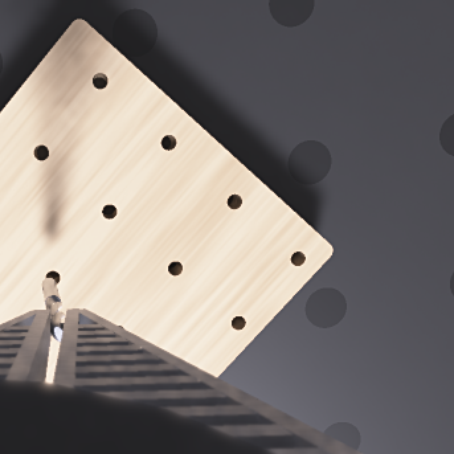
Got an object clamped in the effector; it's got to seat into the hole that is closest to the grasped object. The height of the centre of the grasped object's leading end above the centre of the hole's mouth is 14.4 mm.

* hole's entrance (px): (53, 278)
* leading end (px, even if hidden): (49, 284)
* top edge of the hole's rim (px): (52, 270)
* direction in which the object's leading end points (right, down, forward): [-0.10, -0.23, 0.97]
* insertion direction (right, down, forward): [-0.01, -0.23, 0.97]
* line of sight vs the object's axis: 11°
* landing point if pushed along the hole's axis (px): (51, 276)
